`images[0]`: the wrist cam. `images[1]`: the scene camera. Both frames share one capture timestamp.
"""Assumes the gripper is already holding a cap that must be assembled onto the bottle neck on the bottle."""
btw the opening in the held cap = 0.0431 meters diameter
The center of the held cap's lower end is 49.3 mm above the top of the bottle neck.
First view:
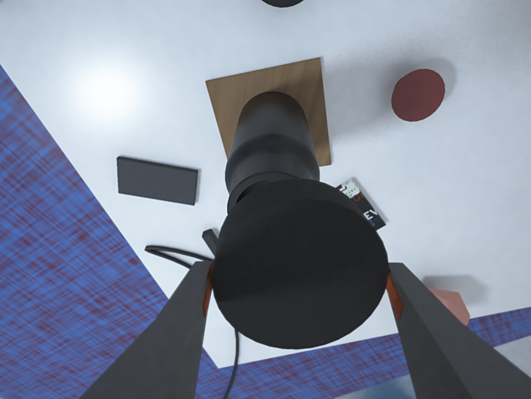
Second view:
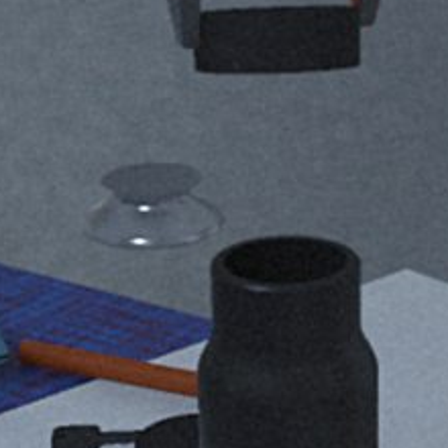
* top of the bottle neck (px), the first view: (272, 212)
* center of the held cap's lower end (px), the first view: (293, 250)
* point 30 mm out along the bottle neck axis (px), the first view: (272, 256)
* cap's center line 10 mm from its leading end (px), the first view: (298, 269)
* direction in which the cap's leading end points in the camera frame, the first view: [-0.05, -0.37, 0.93]
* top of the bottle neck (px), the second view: (285, 260)
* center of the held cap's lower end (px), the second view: (277, 67)
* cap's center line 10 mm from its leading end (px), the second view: (276, 30)
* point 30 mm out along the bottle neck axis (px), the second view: (283, 156)
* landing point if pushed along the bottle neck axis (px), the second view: (280, 235)
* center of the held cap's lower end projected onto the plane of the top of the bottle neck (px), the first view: (287, 174)
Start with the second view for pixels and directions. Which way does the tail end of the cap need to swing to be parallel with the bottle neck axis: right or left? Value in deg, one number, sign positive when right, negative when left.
0
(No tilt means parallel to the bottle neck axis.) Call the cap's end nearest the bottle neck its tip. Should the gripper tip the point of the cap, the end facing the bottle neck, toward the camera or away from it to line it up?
Away from it
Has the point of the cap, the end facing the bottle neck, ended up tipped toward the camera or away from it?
Toward the camera
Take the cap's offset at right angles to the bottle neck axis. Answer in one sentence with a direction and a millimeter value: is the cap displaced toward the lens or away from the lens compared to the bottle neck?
It is displaced 20.4 mm away from the lens.
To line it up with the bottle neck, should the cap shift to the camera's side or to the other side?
the camera's side
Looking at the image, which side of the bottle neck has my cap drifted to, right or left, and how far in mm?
Left, 1.1 mm
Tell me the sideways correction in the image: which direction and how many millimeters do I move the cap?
Right, 1.1 mm
